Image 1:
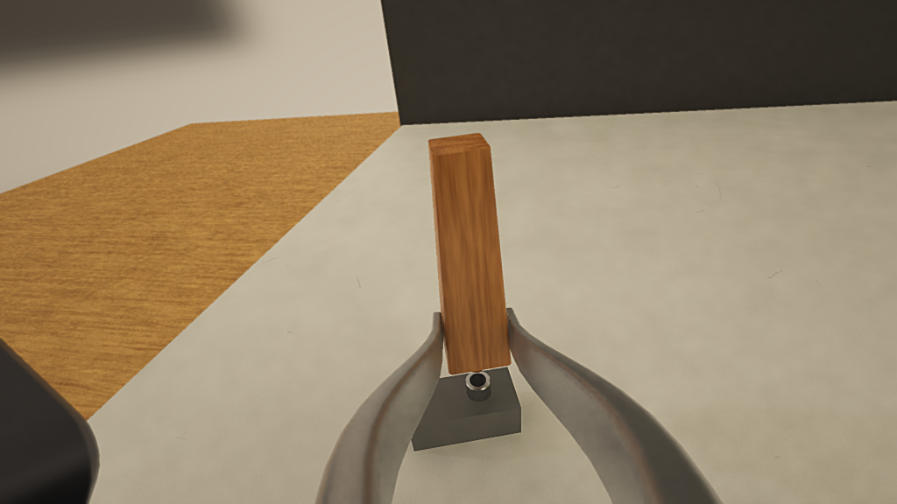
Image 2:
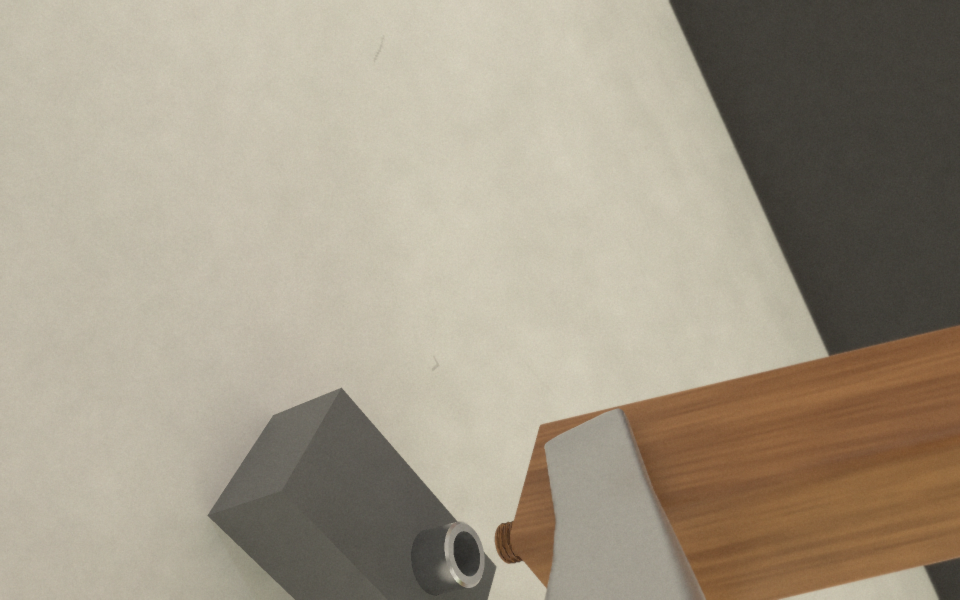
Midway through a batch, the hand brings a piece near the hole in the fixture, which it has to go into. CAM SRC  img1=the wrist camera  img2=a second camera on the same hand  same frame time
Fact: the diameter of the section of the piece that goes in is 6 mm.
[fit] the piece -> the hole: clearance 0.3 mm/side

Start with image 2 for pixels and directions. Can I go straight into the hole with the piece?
Yes. It's lined up and straight, so guide it straight in.
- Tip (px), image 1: (476, 367)
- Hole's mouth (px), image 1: (477, 379)
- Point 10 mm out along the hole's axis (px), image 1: (476, 362)
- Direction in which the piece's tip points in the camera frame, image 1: [0.10, 0.84, 0.53]
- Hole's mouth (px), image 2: (466, 553)
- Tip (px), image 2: (505, 543)
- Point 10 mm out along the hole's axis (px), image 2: (521, 540)
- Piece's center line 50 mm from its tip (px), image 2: (852, 461)
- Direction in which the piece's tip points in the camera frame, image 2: [-0.80, 0.34, 0.49]
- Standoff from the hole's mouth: 7 mm
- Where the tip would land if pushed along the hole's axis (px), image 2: (467, 553)
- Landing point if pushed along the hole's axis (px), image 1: (477, 379)
